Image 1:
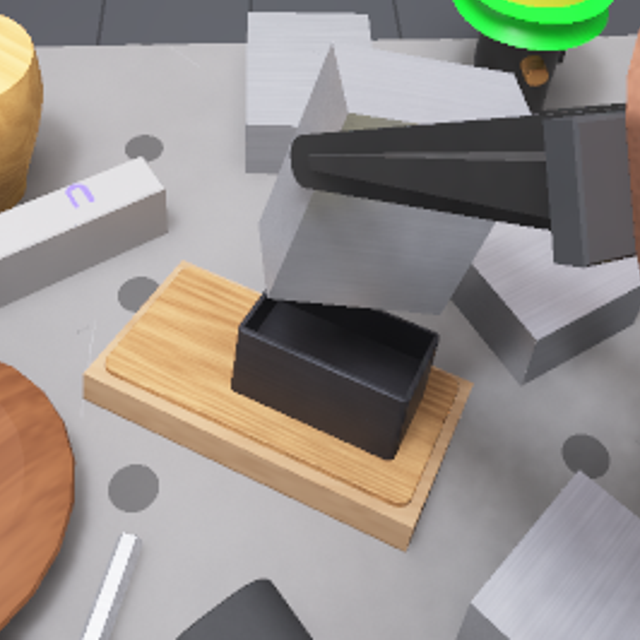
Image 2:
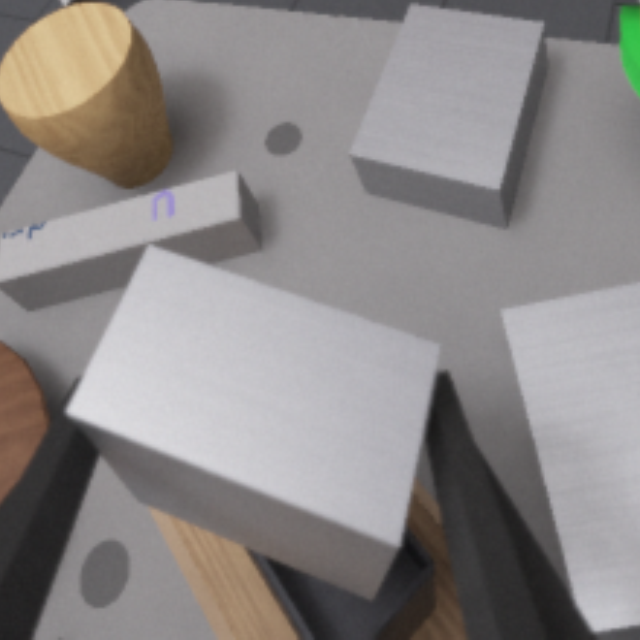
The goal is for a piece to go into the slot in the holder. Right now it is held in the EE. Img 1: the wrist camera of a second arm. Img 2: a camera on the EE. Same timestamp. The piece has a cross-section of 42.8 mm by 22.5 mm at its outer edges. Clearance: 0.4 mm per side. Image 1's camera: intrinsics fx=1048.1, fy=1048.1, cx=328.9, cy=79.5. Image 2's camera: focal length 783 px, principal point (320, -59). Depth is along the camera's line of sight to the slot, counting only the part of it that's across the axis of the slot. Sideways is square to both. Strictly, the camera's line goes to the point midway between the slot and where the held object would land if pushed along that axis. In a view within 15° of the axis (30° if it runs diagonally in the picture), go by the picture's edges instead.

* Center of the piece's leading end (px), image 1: (348, 269)
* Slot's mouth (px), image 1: (340, 330)
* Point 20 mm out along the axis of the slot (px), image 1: (352, 272)
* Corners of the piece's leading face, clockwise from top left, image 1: (258, 224), (420, 243), (440, 315), (266, 298)
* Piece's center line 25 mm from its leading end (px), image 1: (384, 197)
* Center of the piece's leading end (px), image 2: (274, 475)
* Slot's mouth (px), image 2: (309, 509)
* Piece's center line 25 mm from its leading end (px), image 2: (268, 440)
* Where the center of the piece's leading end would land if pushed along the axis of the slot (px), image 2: (291, 525)
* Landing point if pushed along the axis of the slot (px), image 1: (333, 342)

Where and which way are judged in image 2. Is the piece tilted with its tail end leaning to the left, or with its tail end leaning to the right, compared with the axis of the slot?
Right

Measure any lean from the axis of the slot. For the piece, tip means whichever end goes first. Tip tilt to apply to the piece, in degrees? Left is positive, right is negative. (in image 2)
-2.5°

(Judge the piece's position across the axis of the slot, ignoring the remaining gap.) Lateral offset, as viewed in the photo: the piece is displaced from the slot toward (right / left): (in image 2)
Left

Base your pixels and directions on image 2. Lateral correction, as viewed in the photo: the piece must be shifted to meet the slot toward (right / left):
Right

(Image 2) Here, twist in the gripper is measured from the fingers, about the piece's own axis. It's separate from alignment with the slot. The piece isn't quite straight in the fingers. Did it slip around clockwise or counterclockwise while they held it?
It slipped around clockwise, 19.2 degrees.

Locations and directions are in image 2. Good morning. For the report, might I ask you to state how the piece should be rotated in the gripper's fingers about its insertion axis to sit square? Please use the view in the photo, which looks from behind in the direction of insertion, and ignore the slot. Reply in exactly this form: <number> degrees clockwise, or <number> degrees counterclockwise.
19.2 degrees counterclockwise

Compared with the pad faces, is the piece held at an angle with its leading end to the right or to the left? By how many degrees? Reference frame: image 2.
0.0 deg

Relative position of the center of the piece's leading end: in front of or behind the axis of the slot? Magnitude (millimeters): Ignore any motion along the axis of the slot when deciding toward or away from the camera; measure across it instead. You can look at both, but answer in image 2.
1.2 mm in front

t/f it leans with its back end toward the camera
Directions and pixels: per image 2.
true

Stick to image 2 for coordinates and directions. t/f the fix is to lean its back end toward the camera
false

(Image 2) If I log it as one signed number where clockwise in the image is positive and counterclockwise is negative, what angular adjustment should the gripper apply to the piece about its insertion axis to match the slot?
32.9°

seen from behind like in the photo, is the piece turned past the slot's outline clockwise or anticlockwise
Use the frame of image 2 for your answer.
anticlockwise
